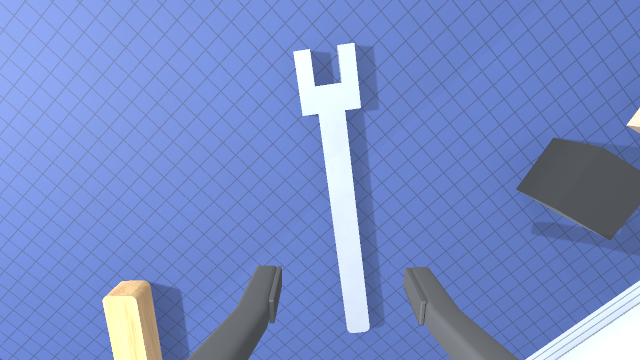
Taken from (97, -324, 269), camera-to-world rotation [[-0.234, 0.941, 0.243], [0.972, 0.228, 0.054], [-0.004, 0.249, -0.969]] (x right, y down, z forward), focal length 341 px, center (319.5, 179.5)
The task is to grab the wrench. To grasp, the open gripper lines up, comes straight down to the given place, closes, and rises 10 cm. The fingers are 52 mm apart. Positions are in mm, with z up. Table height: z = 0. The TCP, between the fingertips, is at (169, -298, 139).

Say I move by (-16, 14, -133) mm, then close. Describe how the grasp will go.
It's held firmly, and lifts cleanly.
